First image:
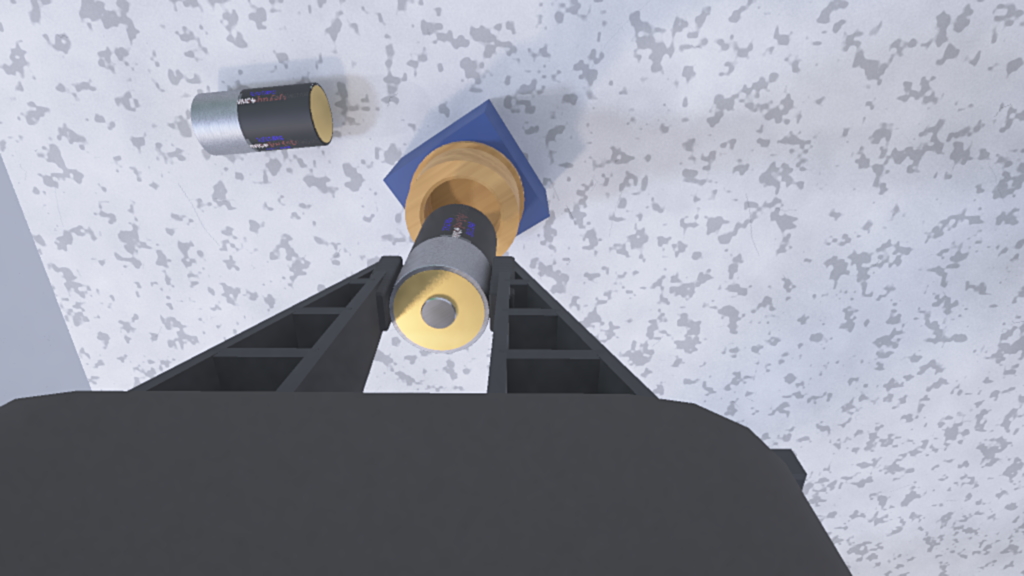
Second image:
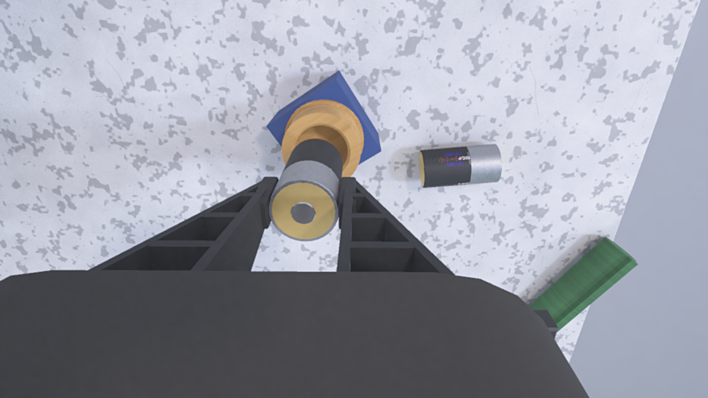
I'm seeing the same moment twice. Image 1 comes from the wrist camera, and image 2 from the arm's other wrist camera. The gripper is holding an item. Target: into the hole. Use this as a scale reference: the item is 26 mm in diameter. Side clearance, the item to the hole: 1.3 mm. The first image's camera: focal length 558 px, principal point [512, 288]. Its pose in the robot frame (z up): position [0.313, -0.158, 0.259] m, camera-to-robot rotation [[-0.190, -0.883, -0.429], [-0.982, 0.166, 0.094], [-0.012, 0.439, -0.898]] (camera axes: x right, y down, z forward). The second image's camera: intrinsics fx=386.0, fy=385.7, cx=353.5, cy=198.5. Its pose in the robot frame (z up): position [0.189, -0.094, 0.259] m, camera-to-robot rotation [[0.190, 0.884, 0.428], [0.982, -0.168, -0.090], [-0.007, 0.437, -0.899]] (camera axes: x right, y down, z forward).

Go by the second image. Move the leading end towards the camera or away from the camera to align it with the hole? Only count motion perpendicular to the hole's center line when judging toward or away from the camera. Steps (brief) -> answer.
The second image: leading end at [316, 164], hole at [321, 152]
The first image: leading end at [458, 240], hole at [462, 217]
Let g be the gap along the axis, d the offset away from the second image's camera, and s the offset to the right in the second image
s ≈ -0.9 mm
In the second image it looks 6.2 mm out along the axis: 0.34 g + 0.94 d + 0.01 s = 6.2
In the first image it looks 7.7 mm out along the axis: 0.34 g - 0.94 d + 0.02 s = 7.7
Solving: g = 20.5 mm, d = -0.8 mm
Final answer: away
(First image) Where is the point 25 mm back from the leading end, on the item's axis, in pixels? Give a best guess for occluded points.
[450, 271]
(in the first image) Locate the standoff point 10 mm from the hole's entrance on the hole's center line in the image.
[459, 226]
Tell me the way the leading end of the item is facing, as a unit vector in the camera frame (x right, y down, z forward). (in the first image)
[0.01, -0.44, 0.90]
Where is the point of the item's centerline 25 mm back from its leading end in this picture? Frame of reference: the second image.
[310, 184]
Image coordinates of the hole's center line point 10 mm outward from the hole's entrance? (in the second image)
[319, 158]
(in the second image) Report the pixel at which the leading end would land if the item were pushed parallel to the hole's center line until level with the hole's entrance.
[319, 150]
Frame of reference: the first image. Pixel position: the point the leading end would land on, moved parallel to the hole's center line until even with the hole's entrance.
[463, 220]
